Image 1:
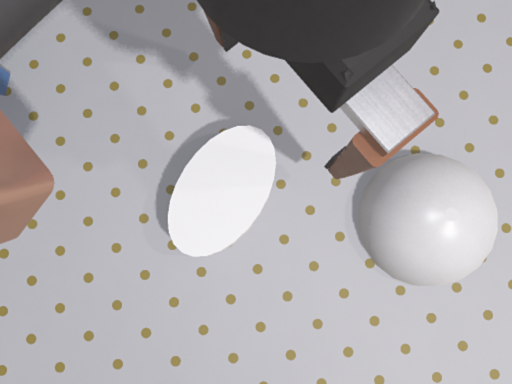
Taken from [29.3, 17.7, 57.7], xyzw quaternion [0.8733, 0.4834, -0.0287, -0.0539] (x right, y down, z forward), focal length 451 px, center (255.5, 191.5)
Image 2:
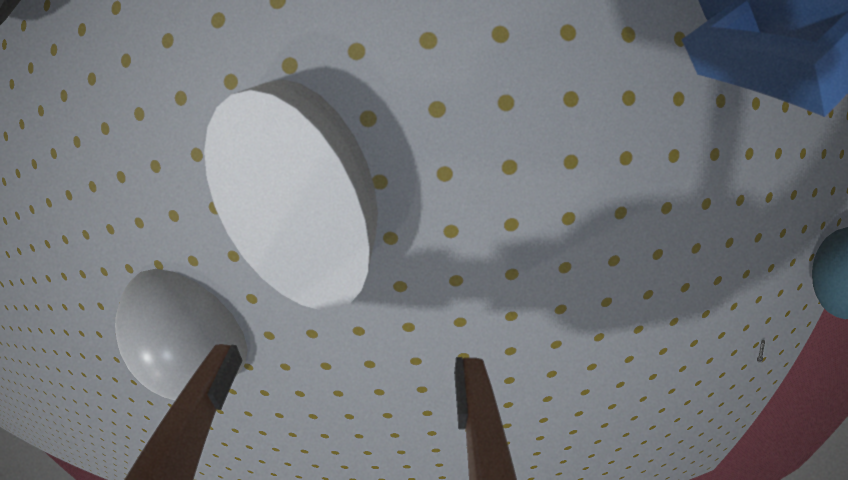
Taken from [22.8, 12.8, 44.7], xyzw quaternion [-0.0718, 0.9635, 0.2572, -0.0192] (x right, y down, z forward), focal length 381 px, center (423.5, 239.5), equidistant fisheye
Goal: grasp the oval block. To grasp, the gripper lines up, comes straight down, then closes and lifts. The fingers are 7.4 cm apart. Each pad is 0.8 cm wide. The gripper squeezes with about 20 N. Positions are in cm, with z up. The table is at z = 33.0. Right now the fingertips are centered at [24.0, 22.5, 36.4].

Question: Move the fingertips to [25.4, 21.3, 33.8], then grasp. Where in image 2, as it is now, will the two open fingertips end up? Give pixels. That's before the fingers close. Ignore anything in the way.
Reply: [227, 277] and [417, 284]

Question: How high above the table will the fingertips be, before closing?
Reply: 0.8 cm

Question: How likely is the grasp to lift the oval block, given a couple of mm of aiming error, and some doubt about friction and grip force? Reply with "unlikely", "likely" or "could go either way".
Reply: unlikely

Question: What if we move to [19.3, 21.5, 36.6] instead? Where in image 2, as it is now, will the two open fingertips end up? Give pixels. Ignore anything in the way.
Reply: [373, 359] and [595, 354]

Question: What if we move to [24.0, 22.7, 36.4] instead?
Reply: [241, 357] and [453, 369]

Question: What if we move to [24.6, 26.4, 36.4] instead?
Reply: [244, 410] and [420, 425]
